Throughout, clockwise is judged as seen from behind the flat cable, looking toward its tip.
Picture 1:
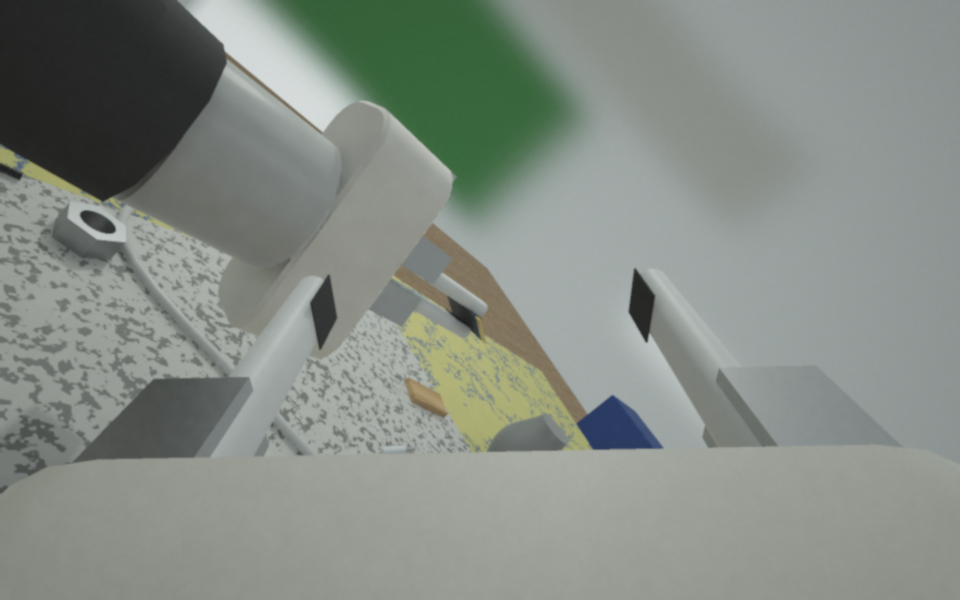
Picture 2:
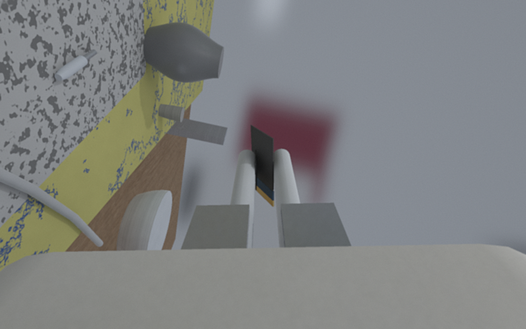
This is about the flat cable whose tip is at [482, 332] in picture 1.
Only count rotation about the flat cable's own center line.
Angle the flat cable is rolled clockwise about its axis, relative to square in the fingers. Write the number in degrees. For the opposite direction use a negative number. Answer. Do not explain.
-30
